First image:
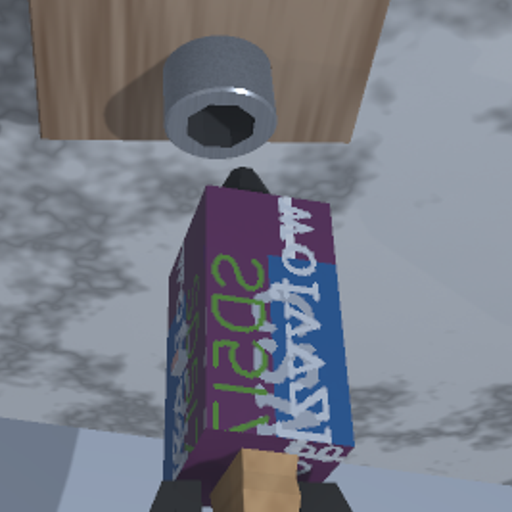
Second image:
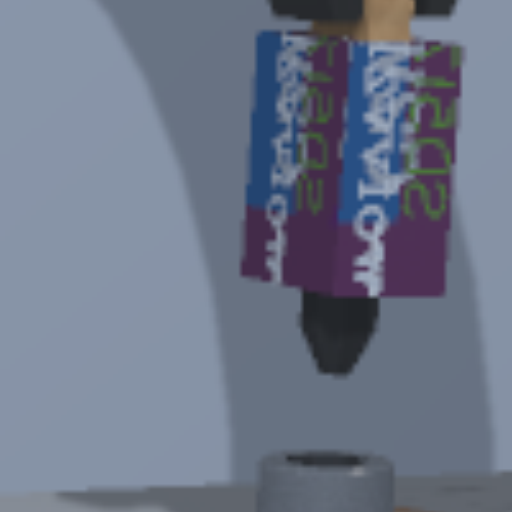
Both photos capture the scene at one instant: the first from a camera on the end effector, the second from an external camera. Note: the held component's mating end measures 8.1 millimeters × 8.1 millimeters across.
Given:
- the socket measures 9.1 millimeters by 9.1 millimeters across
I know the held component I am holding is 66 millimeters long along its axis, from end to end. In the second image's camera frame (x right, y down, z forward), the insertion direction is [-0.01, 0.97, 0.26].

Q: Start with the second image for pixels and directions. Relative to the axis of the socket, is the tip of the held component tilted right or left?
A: left

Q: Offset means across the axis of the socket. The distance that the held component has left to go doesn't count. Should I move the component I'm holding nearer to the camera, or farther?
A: I should move it farther.

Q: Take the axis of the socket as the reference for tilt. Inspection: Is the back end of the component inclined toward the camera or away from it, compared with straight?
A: The back end is inclined 1.8° away from the camera.

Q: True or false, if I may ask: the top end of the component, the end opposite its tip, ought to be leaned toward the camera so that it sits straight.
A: True
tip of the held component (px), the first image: [243, 174]
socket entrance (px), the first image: [220, 126]
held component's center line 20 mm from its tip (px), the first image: [247, 317]
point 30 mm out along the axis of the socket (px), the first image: [235, 327]
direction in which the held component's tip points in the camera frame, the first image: [0.05, -0.72, 0.69]
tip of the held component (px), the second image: [334, 373]
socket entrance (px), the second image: [326, 460]
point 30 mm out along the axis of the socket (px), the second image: [336, 196]
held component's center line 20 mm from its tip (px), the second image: [348, 195]
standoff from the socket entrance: 10.5 mm
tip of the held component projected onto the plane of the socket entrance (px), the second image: [331, 465]
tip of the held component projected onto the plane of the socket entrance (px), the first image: [237, 111]
